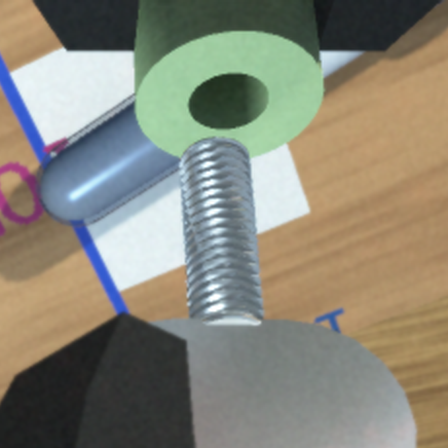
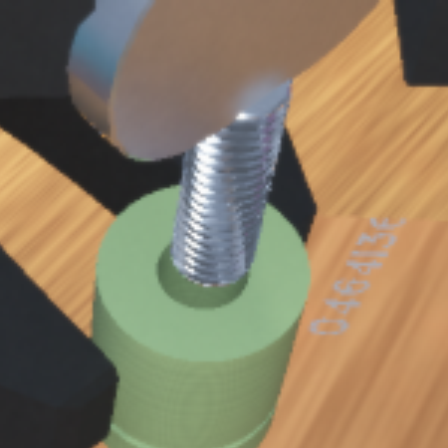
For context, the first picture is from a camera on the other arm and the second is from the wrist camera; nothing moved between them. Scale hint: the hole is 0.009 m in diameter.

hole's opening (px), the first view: [228, 102]
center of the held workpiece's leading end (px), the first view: [214, 158]
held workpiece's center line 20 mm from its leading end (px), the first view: [225, 312]
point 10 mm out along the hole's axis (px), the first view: [234, 174]
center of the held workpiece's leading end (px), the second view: [212, 254]
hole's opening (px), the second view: [202, 270]
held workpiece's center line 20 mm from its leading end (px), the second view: [240, 104]
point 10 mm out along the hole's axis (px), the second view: [214, 204]
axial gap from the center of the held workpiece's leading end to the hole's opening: 6.2 mm
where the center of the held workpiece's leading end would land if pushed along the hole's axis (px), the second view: [205, 293]
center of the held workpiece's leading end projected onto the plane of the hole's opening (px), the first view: [211, 115]
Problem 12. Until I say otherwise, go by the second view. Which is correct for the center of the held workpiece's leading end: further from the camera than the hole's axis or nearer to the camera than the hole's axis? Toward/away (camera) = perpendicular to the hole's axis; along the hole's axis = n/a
nearer
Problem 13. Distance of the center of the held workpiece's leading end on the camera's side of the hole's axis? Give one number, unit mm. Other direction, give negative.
2.6
